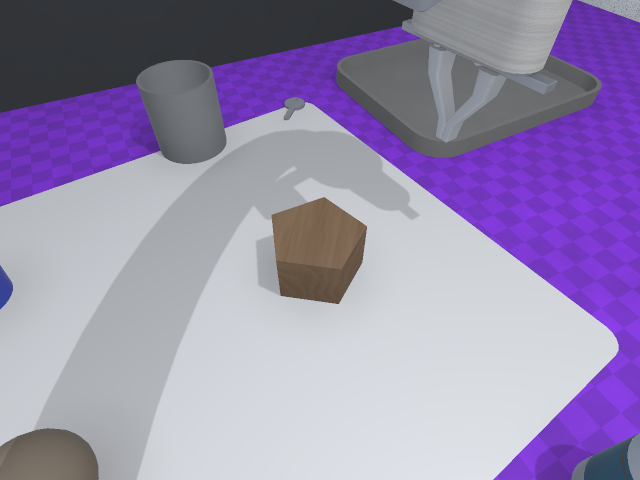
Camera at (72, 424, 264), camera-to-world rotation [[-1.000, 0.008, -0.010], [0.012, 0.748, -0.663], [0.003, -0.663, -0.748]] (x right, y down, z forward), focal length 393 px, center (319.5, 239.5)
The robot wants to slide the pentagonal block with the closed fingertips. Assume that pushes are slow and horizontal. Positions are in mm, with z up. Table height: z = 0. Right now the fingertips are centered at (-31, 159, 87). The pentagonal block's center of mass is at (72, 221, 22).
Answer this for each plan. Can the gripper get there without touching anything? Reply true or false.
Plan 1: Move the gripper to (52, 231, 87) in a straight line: true
